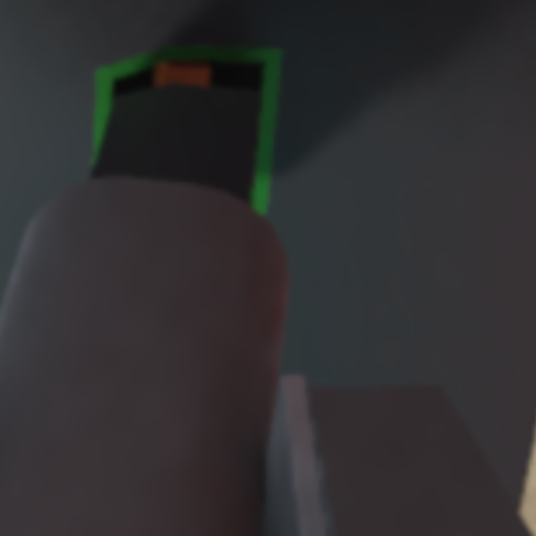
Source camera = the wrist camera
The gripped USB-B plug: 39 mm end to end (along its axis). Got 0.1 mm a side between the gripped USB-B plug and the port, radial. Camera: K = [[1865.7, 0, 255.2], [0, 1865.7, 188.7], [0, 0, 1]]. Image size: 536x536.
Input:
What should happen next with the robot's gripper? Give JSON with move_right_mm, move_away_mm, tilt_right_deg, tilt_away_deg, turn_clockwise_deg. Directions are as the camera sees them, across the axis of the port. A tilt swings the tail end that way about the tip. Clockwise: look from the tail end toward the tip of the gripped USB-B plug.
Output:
{"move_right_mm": 0.1, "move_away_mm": -0.1, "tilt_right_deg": 8, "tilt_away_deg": 2, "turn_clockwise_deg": 0}
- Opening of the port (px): (184, 130)
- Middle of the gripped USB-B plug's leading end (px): (184, 151)
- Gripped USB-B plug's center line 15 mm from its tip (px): (147, 329)
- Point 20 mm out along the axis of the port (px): (203, 379)
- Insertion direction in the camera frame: [-0.07, -0.54, 0.84]
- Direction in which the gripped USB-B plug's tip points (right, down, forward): [0.08, -0.53, 0.85]
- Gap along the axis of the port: 1.9 mm
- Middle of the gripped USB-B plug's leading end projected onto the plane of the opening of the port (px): (183, 132)
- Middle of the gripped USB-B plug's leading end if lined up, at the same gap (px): (186, 150)
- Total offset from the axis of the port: 0.1 mm
